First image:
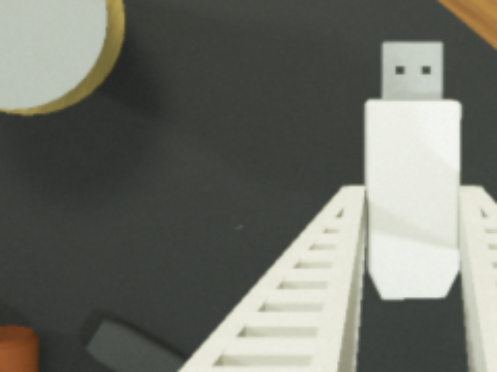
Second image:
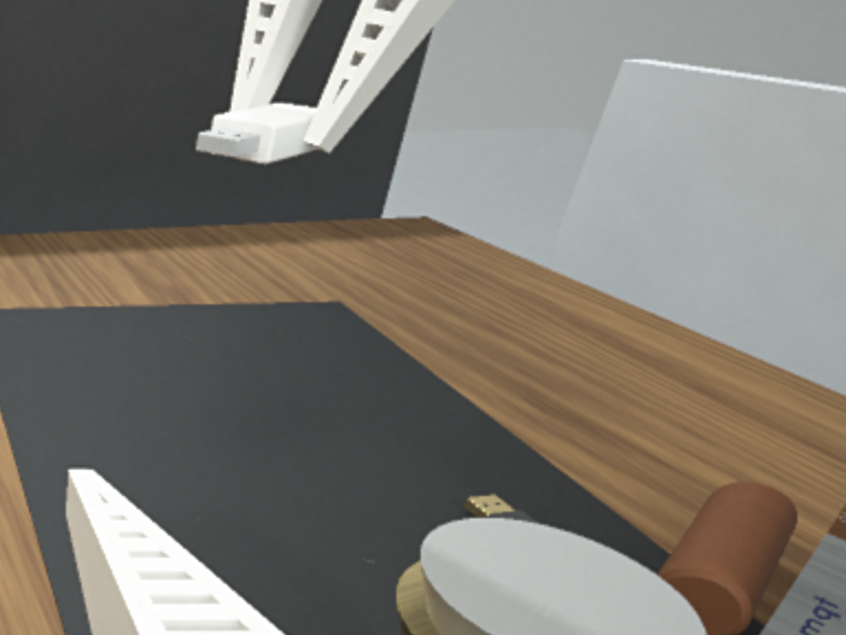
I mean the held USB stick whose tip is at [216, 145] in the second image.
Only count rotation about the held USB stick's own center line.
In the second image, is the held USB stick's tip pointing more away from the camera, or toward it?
Toward
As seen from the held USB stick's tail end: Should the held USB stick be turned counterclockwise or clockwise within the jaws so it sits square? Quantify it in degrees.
Counterclockwise, 6.2 degrees
